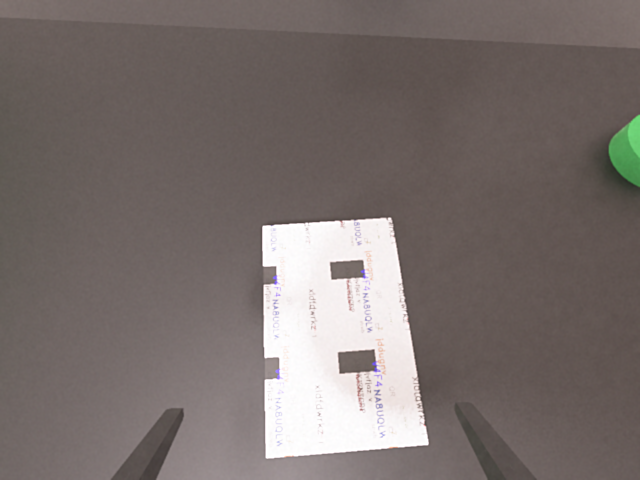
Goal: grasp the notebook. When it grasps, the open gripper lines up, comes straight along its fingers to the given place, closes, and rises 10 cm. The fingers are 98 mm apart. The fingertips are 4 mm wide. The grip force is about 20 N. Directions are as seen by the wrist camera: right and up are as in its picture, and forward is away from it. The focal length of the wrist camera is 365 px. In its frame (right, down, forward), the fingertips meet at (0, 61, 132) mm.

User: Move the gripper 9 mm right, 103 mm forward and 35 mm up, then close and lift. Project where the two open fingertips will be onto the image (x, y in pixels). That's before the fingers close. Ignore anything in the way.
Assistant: (257, 282) and (409, 279)

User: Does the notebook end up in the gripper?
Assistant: Yes.

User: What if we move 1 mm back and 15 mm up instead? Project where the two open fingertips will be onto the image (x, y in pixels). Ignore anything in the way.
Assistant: (182, 370) and (455, 365)

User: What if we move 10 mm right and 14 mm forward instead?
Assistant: (220, 395) and (466, 390)

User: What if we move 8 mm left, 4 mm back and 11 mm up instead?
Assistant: (157, 384) and (436, 378)

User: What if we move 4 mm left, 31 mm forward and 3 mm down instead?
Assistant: (200, 386) and (419, 381)
